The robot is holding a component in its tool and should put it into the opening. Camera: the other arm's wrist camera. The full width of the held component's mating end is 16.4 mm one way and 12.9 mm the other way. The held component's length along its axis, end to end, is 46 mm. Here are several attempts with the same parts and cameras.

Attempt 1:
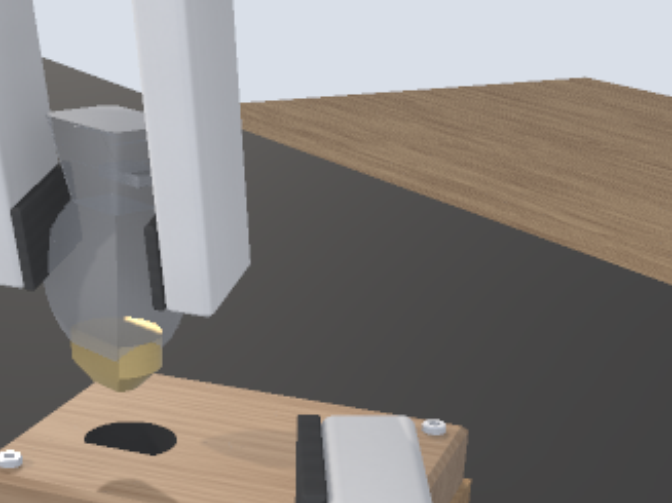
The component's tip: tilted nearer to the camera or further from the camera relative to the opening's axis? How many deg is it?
0 degrees
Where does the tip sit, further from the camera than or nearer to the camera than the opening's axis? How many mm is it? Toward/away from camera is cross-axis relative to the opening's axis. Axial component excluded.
Nearer, 0.3 mm
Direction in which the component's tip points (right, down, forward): [-0.03, 0.89, 0.46]

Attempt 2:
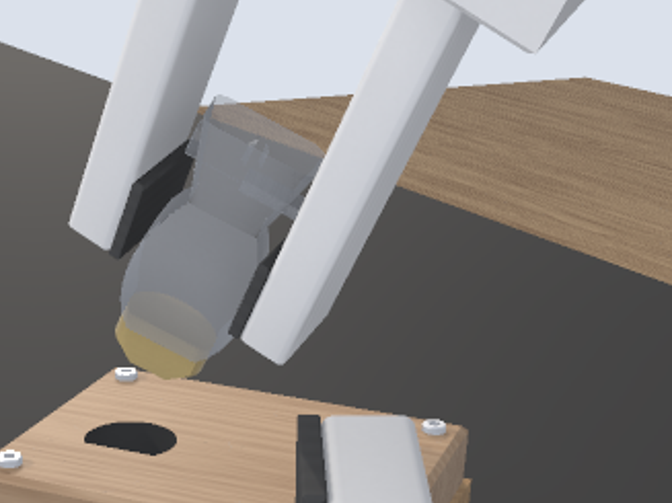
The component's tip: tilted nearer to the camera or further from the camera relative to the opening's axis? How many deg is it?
Further, 12 degrees
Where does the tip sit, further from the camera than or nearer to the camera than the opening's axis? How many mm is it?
Nearer, 3.5 mm
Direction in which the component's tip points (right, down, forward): [-0.43, 0.71, 0.55]

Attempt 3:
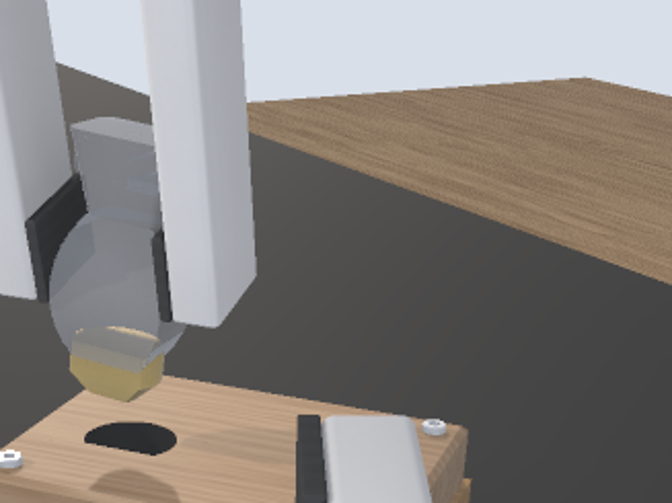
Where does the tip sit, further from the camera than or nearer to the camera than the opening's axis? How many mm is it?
Nearer, 0.2 mm
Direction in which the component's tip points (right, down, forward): [-0.14, 0.88, 0.45]

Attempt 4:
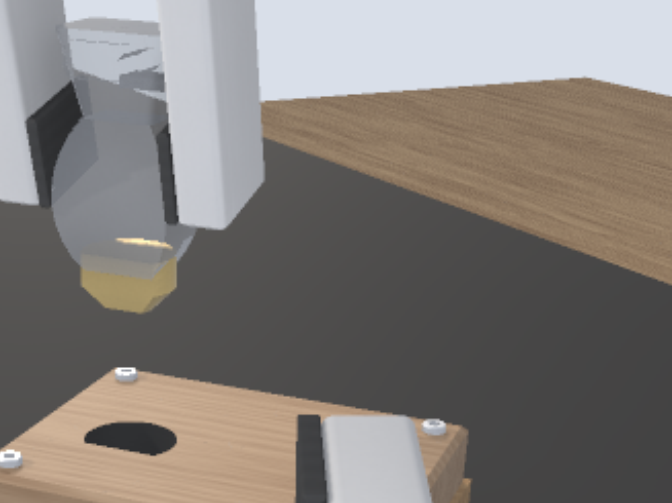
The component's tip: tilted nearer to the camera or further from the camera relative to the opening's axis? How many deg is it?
0 degrees
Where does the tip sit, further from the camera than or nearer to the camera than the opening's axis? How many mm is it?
0.0 mm
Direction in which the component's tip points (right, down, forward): [-0.03, 0.89, 0.46]

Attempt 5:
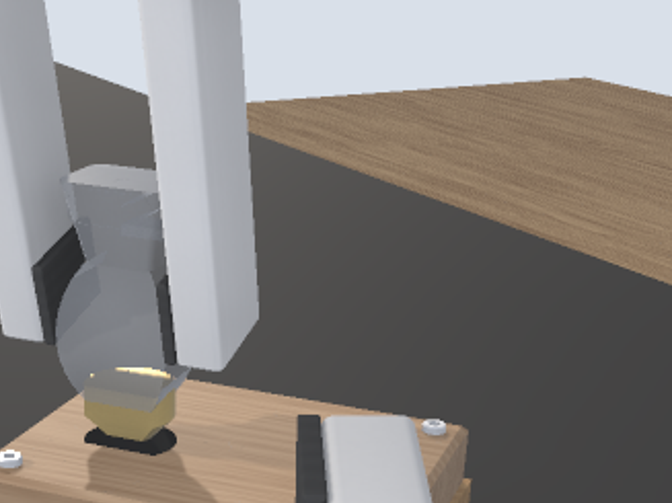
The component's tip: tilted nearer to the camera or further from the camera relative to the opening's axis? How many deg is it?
0 degrees
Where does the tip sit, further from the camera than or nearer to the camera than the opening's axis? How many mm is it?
0.0 mm
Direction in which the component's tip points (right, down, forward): [-0.03, 0.89, 0.46]

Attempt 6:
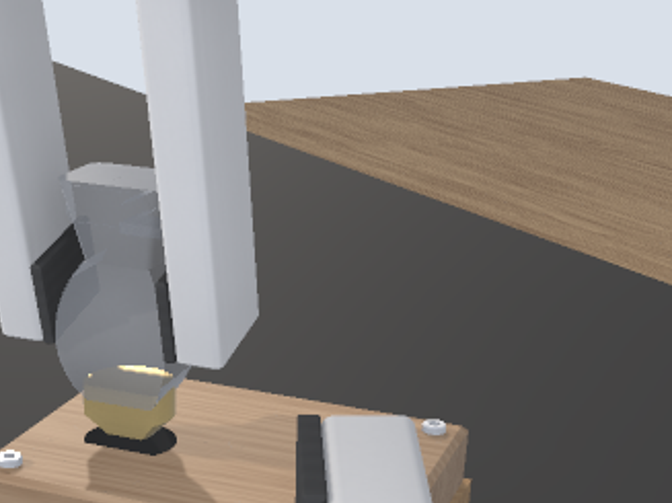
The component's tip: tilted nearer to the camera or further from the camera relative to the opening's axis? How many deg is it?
0 degrees
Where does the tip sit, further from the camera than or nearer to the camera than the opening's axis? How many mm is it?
Nearer, 0.1 mm
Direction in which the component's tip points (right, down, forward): [-0.03, 0.89, 0.46]

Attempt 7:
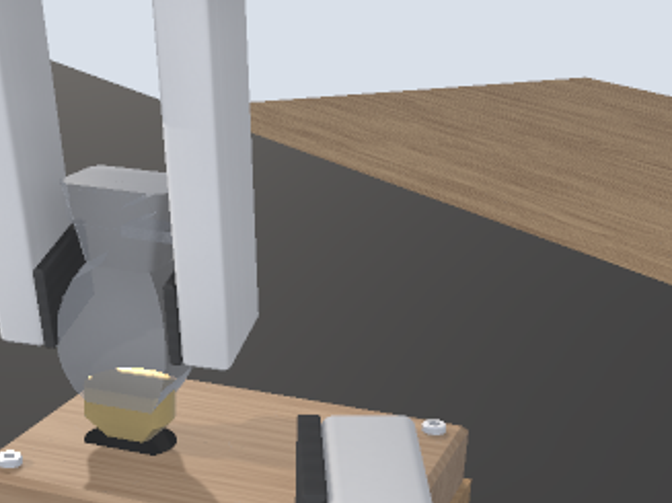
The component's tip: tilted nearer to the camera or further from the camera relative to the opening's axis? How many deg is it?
0 degrees
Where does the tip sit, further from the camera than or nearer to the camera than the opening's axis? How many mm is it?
Further, 0.2 mm
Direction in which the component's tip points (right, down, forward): [-0.03, 0.89, 0.46]

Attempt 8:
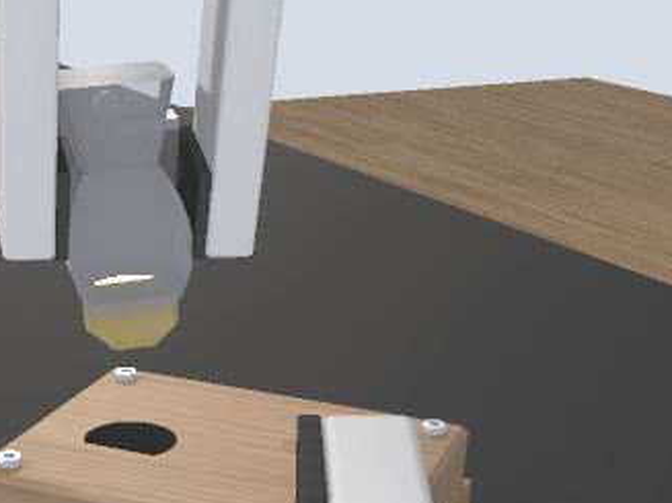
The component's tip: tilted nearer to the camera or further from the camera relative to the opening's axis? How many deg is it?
Further, 2 degrees
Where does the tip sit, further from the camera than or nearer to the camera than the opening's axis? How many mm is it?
Further, 1.6 mm
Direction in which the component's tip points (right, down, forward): [0.04, 0.87, 0.50]
